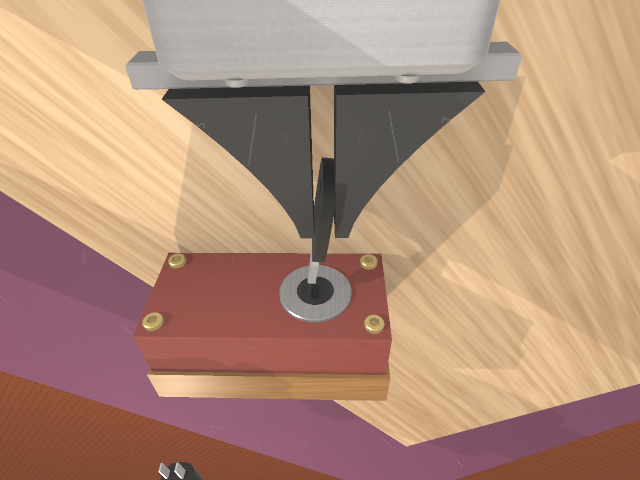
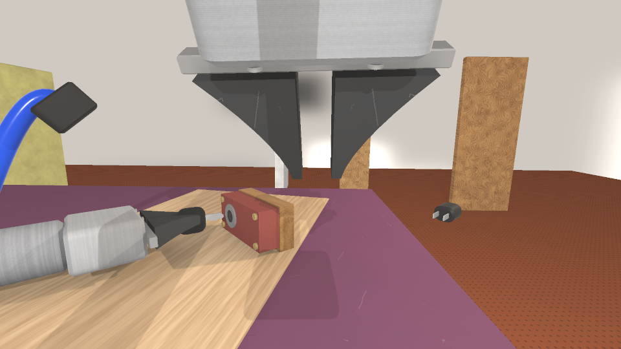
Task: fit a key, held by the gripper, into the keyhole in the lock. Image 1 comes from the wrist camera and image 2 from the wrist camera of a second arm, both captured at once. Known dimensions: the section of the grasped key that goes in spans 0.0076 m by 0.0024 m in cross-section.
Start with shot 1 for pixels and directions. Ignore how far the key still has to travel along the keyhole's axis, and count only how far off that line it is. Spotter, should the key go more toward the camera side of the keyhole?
No
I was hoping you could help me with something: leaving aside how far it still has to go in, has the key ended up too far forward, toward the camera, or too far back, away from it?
forward
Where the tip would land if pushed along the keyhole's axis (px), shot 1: x=311, y=295
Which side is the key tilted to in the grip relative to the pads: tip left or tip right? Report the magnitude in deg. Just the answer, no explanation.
Left, 8°
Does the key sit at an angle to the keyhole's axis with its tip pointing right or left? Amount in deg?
Left, 8°
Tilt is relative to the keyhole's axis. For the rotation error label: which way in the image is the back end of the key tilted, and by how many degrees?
Right, 8°
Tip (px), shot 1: x=311, y=281
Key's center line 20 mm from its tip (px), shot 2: x=203, y=218
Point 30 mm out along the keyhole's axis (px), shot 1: x=312, y=228
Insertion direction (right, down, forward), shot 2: [0.78, -0.10, 0.62]
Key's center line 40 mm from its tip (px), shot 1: x=326, y=187
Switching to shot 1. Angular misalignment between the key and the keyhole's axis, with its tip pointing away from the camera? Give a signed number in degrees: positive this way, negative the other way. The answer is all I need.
0
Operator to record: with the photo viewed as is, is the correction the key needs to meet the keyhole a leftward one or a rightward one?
Rightward
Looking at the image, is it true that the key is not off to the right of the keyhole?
Yes
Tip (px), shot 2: x=223, y=215
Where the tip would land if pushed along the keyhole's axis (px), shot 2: x=230, y=214
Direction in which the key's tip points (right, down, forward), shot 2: [0.86, -0.08, 0.51]
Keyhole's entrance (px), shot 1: x=315, y=290
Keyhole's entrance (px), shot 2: x=229, y=216
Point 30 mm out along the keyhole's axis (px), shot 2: x=202, y=221
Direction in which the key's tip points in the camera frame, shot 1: [-0.12, 0.74, 0.66]
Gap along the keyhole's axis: 8 mm
